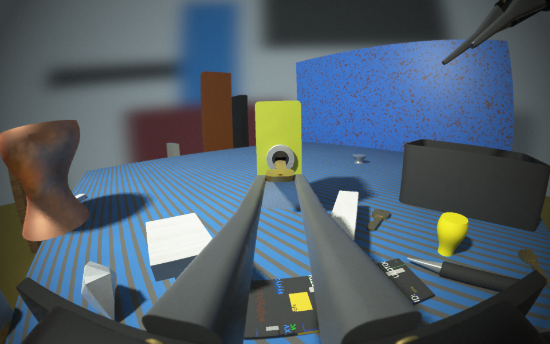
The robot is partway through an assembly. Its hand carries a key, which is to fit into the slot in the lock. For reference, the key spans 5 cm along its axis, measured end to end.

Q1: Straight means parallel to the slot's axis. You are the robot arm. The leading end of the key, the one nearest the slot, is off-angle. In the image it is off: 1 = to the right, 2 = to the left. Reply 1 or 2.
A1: 2
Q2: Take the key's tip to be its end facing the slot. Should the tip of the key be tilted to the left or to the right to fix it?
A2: The tip should be tilted to the right.
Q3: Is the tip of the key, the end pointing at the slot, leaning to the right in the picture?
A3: No
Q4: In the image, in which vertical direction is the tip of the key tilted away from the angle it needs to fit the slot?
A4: Up
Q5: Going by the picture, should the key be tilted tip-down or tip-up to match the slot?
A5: tip-down
